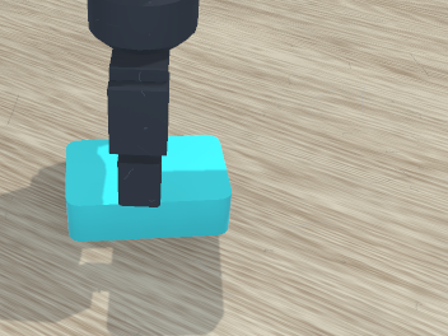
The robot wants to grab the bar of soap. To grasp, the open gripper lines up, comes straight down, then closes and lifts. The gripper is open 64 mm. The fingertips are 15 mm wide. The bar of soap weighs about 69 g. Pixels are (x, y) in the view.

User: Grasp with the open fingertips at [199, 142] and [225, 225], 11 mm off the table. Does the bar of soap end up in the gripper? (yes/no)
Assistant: yes
